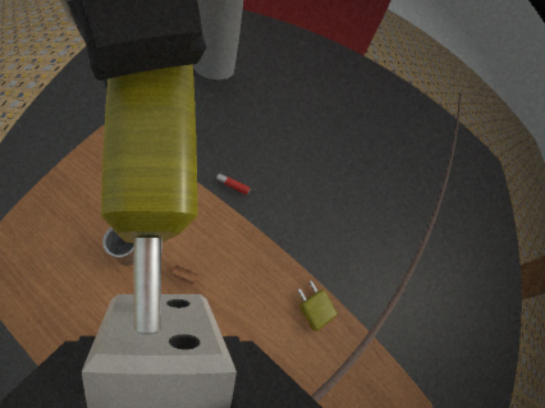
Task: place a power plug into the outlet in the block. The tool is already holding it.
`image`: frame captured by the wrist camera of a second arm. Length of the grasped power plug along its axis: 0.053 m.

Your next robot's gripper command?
Tilt the power plug's back end 13 deg towards the camera, pivoting on its tip. Roll it 4 deg clockwise, as seen from its back end. Move the power plug 7.3 mm right and 5.3 mm away from the camera. Then guide it straight in.
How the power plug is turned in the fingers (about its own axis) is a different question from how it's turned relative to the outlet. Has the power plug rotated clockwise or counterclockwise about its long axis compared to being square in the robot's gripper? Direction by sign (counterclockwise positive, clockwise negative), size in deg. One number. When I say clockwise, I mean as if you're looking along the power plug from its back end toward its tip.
0
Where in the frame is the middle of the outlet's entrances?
[181, 319]
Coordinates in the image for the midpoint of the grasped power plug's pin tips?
[145, 319]
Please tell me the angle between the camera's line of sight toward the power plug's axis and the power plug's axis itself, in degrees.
77
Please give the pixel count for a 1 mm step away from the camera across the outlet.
2.0
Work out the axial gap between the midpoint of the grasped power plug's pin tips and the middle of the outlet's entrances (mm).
2.6
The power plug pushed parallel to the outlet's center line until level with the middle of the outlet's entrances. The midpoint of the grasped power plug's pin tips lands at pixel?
[145, 331]
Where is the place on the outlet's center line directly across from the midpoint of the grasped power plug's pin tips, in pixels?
[181, 308]
